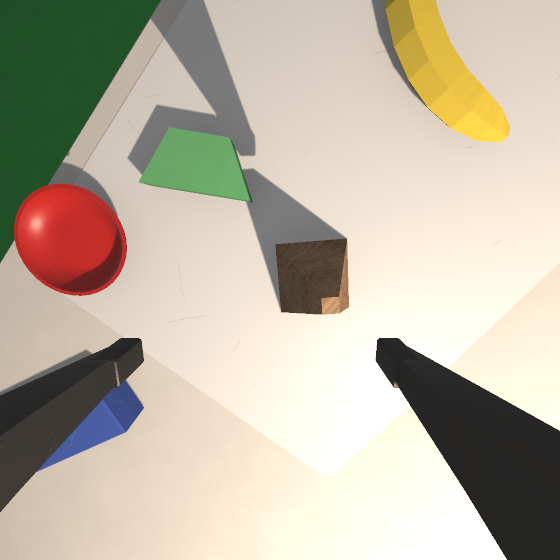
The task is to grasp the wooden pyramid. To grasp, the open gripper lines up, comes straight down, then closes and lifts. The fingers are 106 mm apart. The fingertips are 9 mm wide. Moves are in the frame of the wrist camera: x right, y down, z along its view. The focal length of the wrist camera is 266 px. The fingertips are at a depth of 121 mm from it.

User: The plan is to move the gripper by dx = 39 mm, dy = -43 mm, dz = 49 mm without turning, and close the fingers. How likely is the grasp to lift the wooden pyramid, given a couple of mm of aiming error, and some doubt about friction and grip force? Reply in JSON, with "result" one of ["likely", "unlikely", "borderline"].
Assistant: {"result": "unlikely"}
